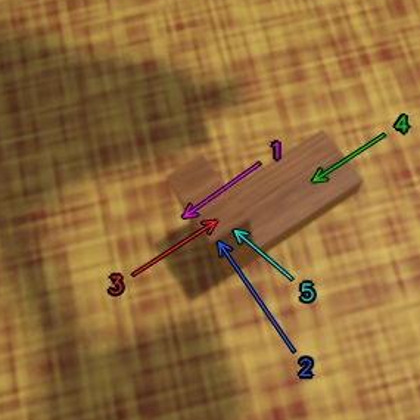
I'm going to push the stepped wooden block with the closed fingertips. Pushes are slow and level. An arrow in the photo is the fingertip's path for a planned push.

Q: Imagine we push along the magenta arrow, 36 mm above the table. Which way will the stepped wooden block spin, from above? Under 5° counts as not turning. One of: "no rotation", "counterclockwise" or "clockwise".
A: counterclockwise
